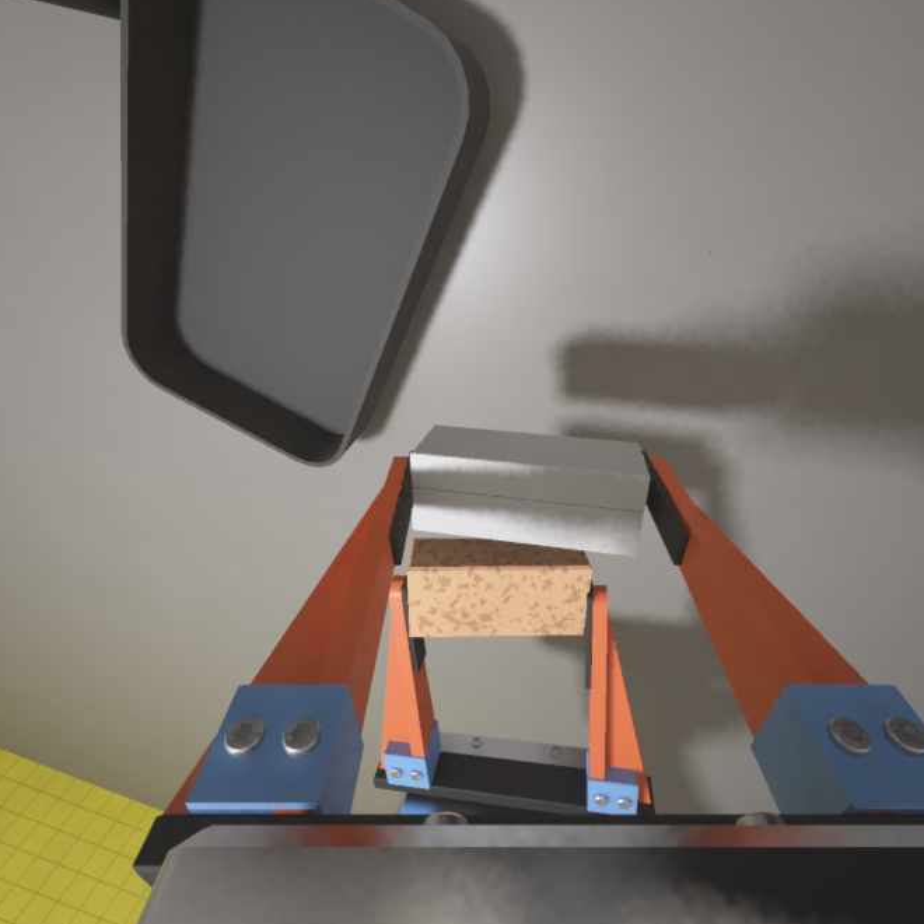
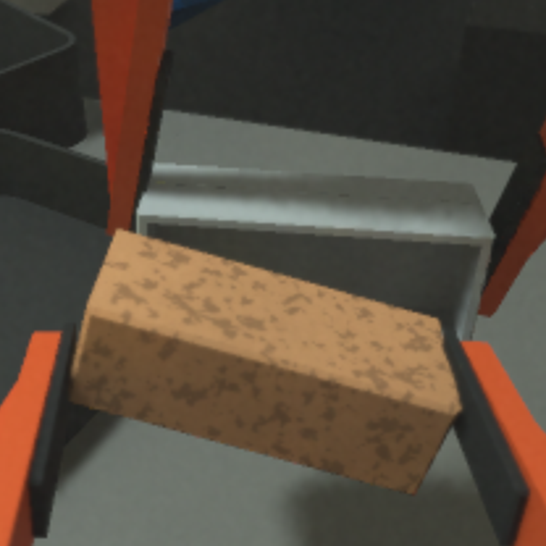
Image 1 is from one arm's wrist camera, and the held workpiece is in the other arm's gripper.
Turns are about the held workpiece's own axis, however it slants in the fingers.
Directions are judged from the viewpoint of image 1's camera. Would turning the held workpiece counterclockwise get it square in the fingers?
no

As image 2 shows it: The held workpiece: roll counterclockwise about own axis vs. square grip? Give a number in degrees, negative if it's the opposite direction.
-13
